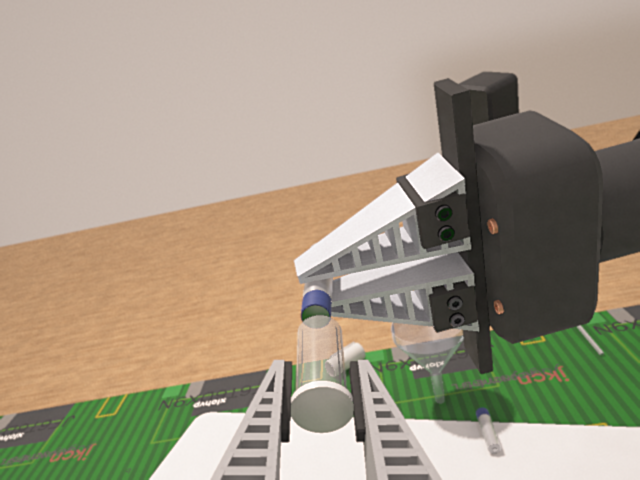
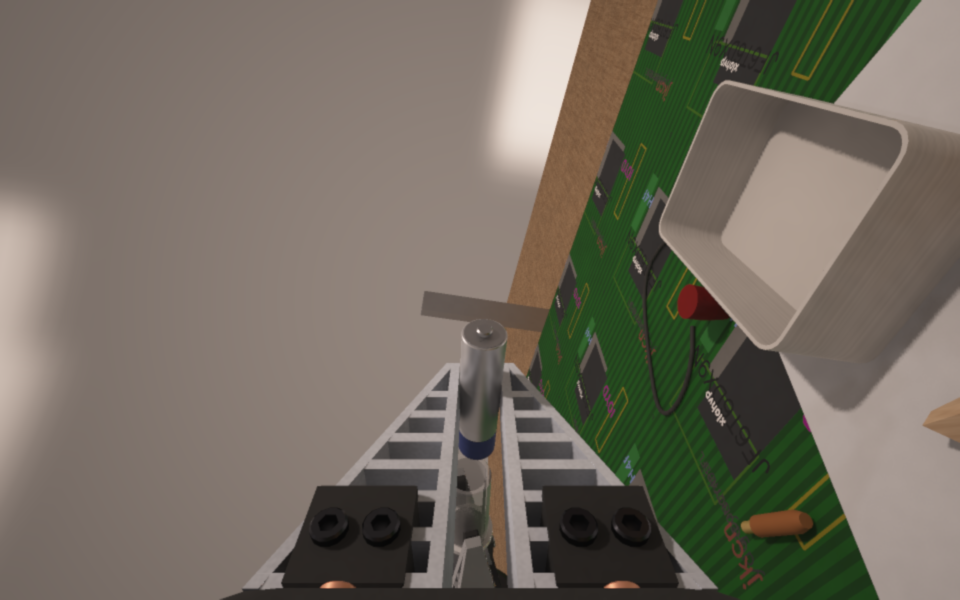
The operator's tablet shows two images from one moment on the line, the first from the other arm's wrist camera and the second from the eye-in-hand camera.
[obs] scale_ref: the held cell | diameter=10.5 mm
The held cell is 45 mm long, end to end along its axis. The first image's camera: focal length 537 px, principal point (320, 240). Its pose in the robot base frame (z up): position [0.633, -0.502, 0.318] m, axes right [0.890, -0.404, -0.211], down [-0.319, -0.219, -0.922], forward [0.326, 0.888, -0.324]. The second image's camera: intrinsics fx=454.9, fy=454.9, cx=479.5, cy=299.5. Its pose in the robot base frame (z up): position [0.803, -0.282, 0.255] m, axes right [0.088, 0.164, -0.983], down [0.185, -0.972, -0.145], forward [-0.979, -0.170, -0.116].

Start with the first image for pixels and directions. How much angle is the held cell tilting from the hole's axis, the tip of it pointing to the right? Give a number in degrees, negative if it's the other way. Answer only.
-4

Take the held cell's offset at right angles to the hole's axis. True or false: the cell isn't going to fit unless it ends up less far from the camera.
True

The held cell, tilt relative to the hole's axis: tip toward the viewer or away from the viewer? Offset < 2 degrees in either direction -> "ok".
ok
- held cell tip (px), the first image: (315, 317)
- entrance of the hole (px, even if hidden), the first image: (319, 332)
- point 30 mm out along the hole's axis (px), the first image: (318, 281)
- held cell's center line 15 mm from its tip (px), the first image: (317, 292)
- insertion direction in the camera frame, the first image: [0.02, 0.48, -0.88]
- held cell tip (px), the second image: (476, 444)
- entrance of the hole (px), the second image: (468, 473)
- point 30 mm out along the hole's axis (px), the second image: (468, 406)
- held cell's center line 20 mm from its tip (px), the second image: (479, 400)
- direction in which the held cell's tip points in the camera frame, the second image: [-0.05, 0.78, 0.63]
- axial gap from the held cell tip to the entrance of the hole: 11.7 mm
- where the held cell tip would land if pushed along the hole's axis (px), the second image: (475, 468)
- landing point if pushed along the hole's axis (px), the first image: (316, 339)
